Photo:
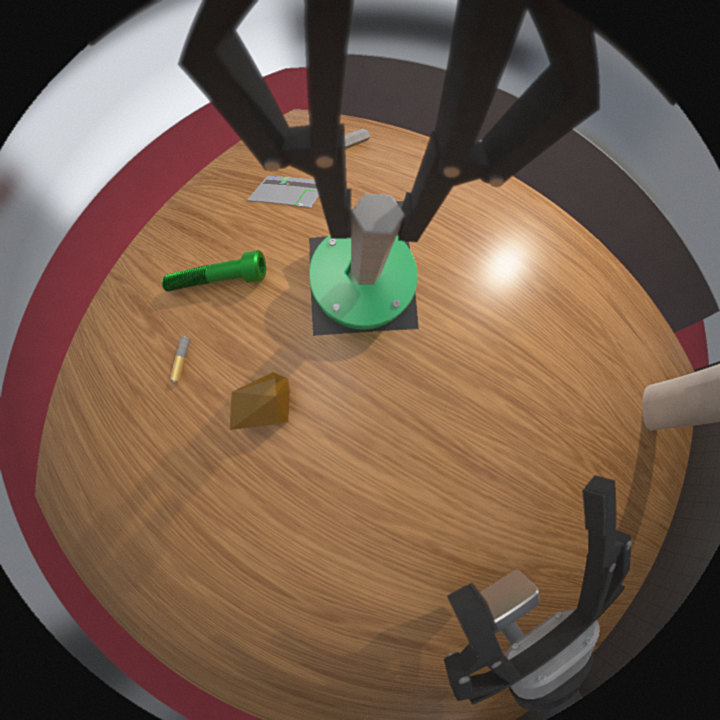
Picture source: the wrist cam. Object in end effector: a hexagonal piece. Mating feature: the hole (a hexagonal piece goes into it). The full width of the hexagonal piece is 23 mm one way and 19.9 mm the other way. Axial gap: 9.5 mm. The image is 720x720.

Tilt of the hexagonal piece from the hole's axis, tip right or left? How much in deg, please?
0.4° left

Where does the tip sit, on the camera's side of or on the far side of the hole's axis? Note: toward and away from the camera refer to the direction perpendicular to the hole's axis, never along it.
camera's side

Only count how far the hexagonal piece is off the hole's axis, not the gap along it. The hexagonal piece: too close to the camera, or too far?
Too close

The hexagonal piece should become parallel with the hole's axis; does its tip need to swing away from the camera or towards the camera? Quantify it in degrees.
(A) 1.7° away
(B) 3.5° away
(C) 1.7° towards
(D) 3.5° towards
C

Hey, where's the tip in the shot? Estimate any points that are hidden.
(366, 272)

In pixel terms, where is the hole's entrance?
(360, 271)

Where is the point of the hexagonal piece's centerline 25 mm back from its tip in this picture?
(368, 262)

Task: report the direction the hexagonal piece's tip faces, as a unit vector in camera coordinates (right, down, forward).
[-0.01, -0.04, 1.00]

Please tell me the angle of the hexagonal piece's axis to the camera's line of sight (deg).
16.8

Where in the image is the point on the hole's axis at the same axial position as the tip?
(360, 267)

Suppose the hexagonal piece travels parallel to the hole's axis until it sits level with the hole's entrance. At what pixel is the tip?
(365, 276)

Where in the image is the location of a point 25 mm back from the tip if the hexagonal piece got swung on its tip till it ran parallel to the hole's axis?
(368, 261)

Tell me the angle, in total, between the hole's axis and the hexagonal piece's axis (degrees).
1.7
